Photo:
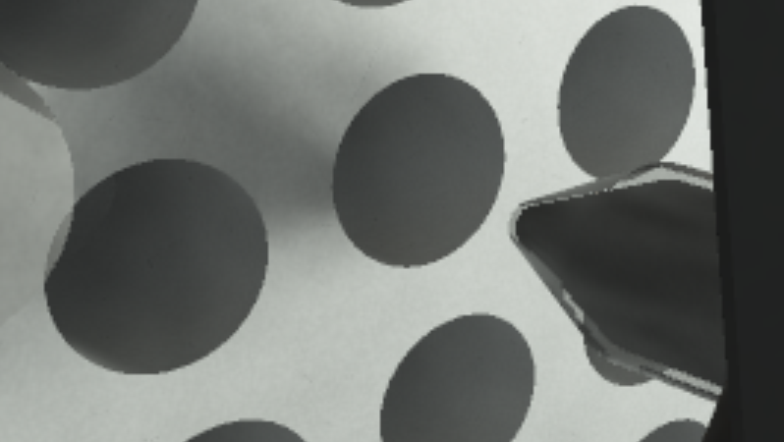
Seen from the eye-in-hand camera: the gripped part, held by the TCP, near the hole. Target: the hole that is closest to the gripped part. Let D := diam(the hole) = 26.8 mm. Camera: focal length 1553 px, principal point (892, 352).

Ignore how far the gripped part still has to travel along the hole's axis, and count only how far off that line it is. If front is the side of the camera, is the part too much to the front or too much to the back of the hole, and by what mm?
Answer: Too much to the back, 5.9 mm.
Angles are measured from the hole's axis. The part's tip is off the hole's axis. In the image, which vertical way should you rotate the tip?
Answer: Up
